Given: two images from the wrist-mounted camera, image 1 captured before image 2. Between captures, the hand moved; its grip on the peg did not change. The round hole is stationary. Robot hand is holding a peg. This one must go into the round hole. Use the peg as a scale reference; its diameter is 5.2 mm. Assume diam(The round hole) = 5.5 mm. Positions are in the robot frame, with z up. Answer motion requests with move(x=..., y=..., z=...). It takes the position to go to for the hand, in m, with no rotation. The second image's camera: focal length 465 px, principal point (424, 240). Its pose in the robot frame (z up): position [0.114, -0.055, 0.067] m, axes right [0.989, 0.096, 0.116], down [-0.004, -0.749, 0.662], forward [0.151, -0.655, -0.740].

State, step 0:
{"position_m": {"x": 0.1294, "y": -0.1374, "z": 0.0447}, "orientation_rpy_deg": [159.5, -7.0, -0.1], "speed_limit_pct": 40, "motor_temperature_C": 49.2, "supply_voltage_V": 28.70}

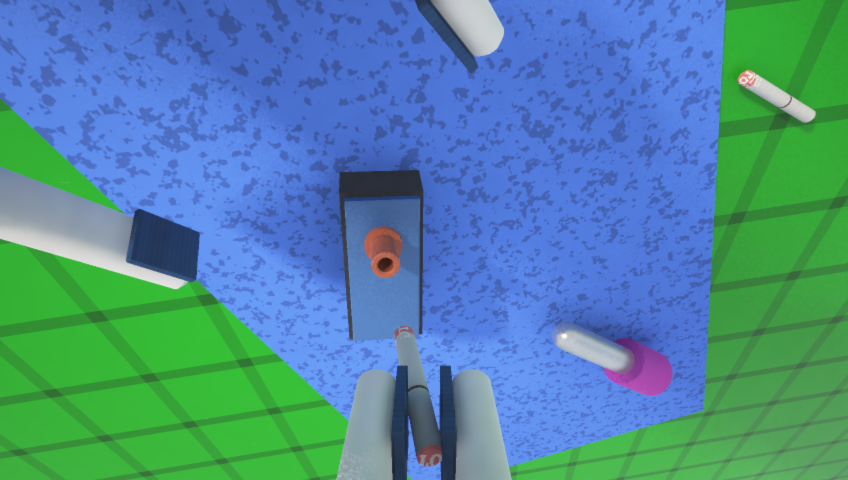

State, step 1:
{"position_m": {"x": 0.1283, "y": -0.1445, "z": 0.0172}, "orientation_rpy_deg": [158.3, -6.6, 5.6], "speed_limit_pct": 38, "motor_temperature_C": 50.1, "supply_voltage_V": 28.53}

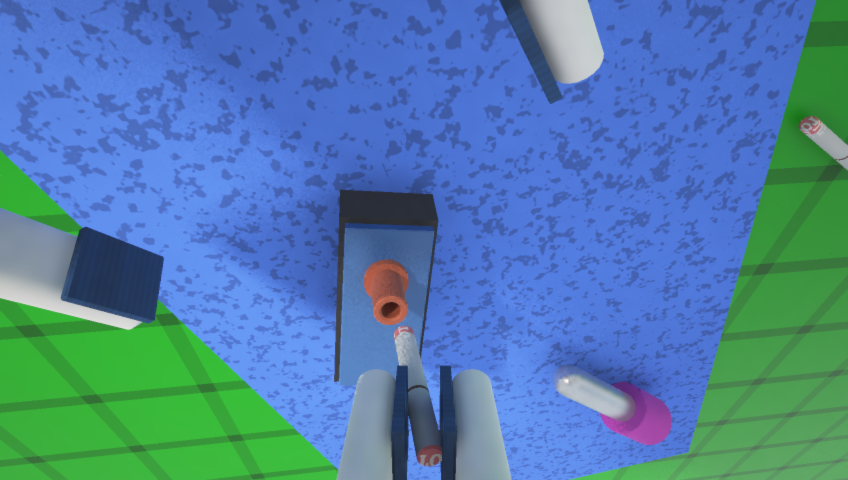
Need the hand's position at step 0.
{"x": 0.1294, "y": -0.1374, "z": 0.0447}
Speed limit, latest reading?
38%
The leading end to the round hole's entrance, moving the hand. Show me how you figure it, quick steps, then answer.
Now at {"x": 0.1283, "y": -0.1445, "z": 0.0172}
Move by {"x": -0.0026, "y": -0.0023, "z": -0.0093}
x: 0.1283 - 0.0026 = 0.1257
y: -0.1445 - 0.0023 = -0.1468
z: 0.0172 - 0.0093 = 0.0079
So: move(x=0.1257, y=-0.1468, z=0.0079)
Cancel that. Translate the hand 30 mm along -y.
move(x=0.1283, y=-0.1745, z=0.0172)
